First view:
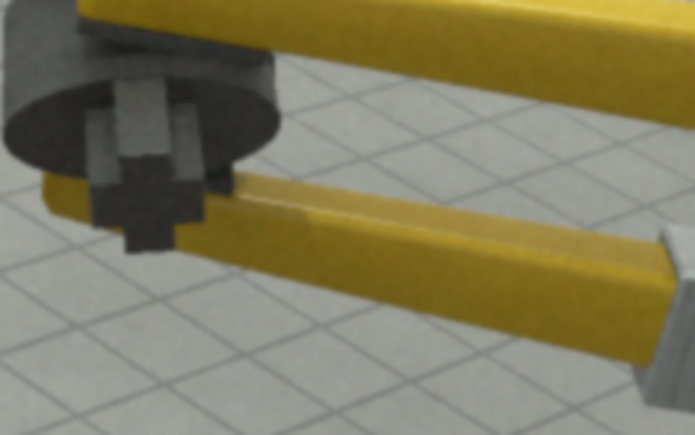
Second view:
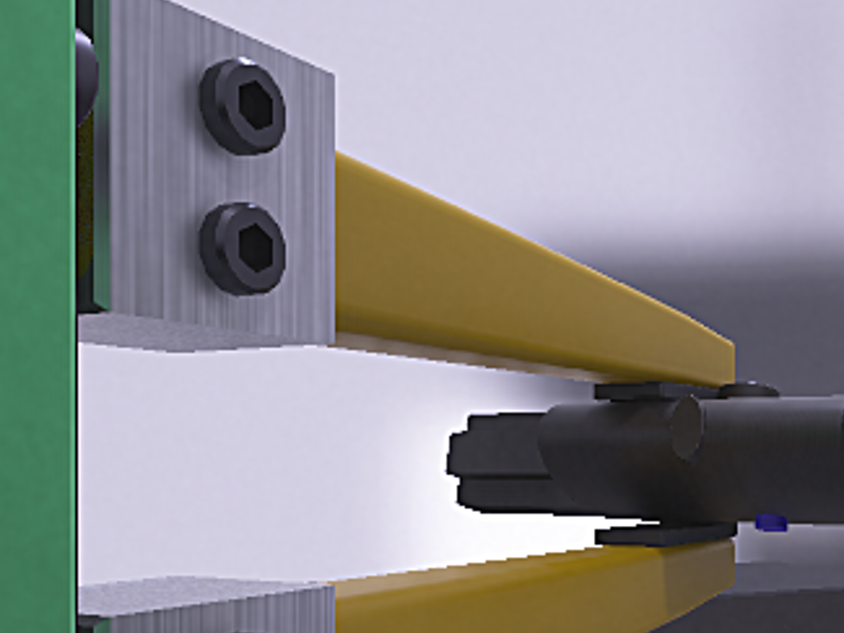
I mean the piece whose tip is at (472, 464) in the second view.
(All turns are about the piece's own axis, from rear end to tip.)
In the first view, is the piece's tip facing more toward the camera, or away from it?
toward
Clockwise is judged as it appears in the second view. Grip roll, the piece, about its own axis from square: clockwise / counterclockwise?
clockwise
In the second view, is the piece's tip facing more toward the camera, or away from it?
away
